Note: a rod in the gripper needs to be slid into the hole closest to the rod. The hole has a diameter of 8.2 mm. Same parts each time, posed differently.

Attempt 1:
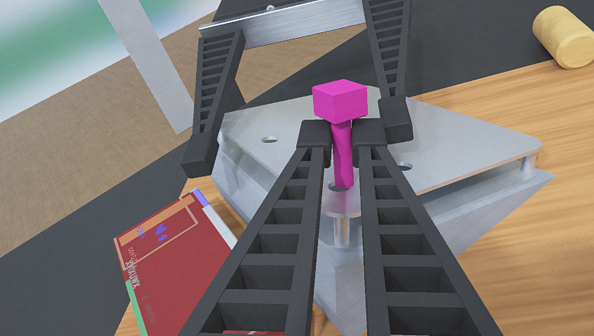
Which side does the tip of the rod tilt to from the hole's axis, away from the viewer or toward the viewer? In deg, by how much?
away, 1.0°

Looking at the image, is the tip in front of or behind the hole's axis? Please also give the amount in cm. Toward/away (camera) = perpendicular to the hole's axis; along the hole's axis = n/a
behind, 0.12 cm

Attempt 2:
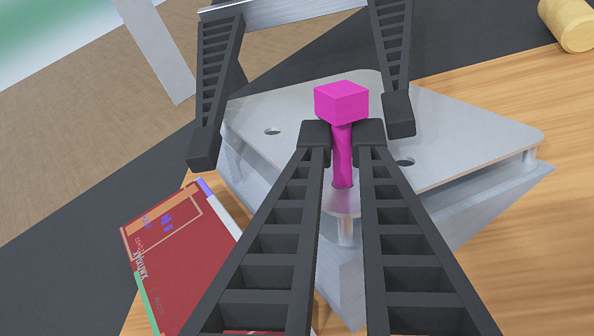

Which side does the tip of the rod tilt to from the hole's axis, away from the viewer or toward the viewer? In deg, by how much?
0.0°

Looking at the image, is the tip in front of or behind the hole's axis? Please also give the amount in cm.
0.00 cm
